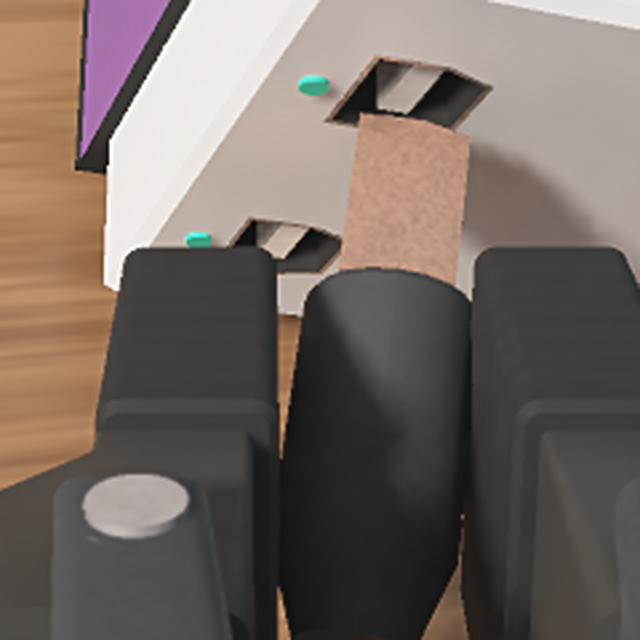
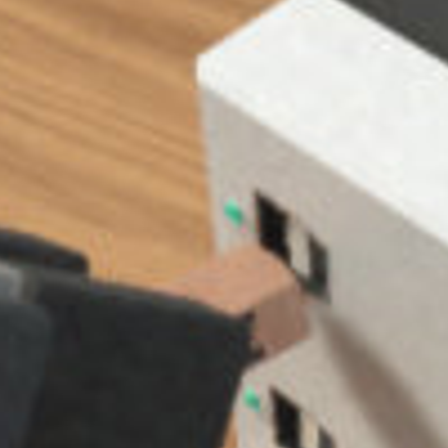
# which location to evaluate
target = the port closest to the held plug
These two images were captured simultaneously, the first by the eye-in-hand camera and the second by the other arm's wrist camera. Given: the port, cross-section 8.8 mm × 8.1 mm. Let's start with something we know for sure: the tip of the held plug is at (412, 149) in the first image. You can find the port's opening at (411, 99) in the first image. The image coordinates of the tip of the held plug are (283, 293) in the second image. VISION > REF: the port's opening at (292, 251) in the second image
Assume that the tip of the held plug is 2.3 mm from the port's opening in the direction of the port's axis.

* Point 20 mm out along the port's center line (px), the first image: (422, 386)
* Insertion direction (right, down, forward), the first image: [0.00, -0.89, 0.46]
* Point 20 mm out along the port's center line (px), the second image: (114, 385)
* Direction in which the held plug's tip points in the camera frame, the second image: [0.80, -0.47, 0.37]
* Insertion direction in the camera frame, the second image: [0.70, -0.58, 0.43]
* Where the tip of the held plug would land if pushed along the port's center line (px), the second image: (302, 278)
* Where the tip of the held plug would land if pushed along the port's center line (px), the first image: (411, 119)
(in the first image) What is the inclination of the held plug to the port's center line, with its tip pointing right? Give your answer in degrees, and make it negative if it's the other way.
8
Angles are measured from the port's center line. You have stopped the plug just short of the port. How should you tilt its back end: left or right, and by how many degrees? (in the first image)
Right, 8°
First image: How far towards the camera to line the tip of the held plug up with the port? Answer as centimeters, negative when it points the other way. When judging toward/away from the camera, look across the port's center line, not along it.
0.3
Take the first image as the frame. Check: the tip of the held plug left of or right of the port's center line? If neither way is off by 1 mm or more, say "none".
none
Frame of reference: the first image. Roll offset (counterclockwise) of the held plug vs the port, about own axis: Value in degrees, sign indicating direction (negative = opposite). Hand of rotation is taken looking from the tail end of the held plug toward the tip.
19
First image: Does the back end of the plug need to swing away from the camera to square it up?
Yes
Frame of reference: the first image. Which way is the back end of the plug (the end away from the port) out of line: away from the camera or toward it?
Toward it
